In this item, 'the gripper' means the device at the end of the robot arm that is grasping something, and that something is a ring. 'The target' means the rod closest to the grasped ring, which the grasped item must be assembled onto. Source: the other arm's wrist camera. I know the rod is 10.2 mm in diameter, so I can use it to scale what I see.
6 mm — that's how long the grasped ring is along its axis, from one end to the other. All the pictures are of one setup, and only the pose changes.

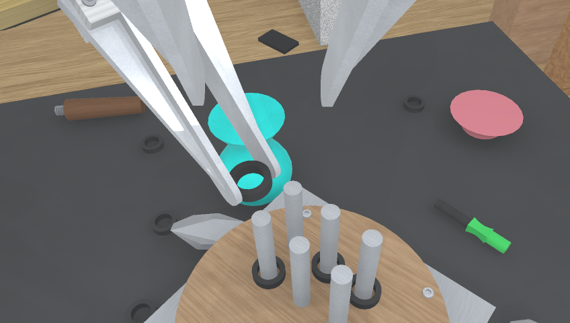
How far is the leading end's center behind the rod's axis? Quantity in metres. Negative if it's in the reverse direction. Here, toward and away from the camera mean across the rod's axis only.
-0.0002
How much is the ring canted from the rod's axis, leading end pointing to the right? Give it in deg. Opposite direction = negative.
4.0
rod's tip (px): (261, 218)
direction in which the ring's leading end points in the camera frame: [0.11, 0.63, 0.77]

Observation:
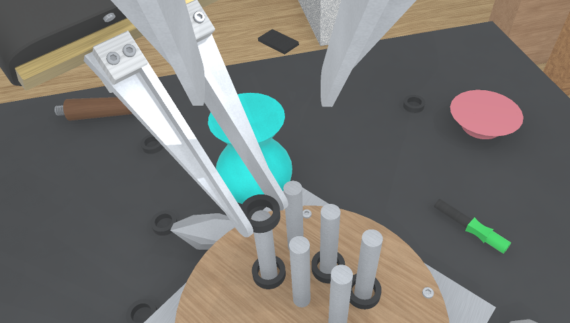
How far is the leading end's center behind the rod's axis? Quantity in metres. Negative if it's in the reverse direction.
0.0000
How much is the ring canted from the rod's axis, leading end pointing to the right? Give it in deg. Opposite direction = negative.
0.0
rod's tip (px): (261, 218)
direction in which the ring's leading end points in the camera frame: [0.05, 0.67, 0.74]
